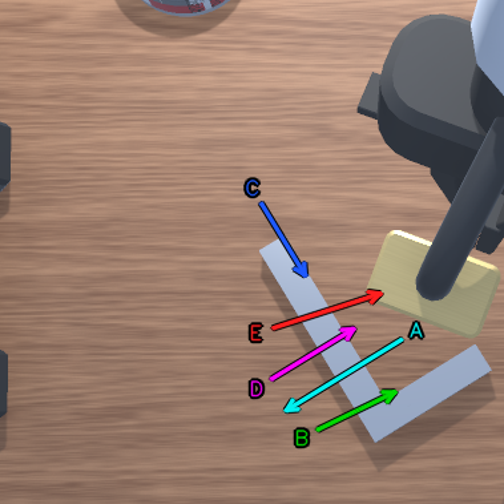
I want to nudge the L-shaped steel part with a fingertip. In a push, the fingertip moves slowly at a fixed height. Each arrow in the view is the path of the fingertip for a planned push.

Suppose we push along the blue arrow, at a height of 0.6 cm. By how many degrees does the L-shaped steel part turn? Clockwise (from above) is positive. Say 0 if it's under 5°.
0
